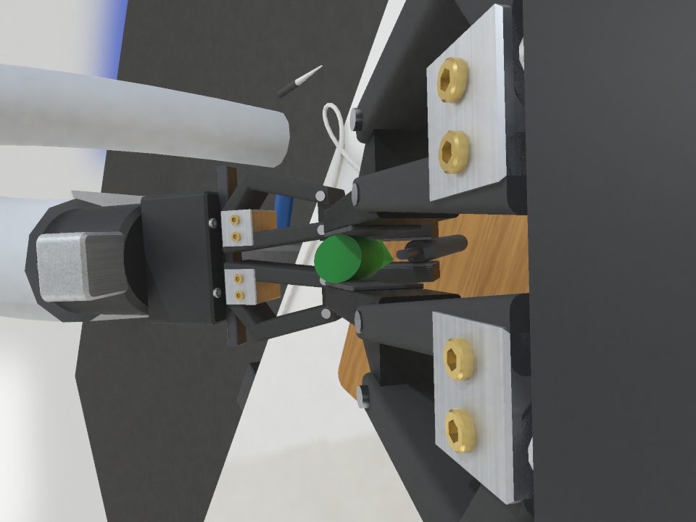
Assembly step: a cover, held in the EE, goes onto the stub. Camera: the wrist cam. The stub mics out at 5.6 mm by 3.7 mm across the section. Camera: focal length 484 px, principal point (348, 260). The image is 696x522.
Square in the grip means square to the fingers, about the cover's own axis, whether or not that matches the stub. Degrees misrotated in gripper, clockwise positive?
-31.2°
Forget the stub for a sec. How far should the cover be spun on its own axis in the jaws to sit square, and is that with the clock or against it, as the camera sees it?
31.2 degrees with the clock
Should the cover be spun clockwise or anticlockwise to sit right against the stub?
clockwise
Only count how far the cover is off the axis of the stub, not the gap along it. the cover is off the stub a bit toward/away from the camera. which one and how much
away, 1.7 mm
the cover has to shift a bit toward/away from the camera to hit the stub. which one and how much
toward, 1.7 mm
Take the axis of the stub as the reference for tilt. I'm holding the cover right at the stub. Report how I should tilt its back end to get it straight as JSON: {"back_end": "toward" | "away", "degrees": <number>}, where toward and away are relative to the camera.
{"back_end": "away", "degrees": 3.3}
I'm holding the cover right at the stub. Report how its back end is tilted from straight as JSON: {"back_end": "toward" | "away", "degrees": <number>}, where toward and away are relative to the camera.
{"back_end": "toward", "degrees": 3.3}
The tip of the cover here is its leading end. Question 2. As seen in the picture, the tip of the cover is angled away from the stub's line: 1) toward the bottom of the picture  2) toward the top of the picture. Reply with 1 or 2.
1
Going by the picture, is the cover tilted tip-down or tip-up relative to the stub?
tip-down
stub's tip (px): (402, 254)
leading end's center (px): (375, 257)
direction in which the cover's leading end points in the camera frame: [0.34, -0.01, 0.94]
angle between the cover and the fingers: 34.7 degrees
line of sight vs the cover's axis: 16.8 degrees
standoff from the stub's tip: 26.1 mm
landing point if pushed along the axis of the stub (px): (398, 253)
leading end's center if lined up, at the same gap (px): (381, 259)
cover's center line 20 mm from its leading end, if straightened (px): (353, 262)
